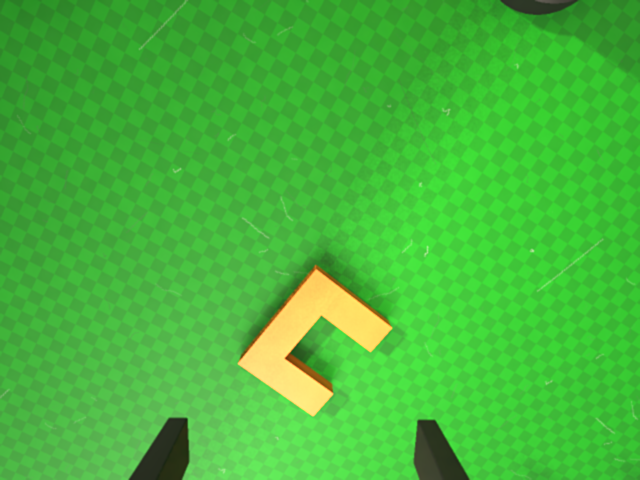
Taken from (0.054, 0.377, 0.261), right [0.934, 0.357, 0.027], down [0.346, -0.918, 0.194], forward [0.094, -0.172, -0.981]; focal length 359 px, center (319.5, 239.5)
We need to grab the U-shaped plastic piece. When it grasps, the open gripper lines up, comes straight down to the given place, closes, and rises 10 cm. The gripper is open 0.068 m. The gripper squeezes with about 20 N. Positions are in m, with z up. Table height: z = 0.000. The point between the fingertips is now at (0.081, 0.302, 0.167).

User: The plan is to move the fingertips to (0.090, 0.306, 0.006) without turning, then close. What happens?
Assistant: It slips out as the fingers close.

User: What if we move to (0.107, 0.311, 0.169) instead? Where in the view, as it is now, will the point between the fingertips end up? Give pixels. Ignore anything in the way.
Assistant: (398, 445)

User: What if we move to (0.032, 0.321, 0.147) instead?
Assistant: (187, 304)

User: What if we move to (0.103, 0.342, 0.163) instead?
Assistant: (421, 343)
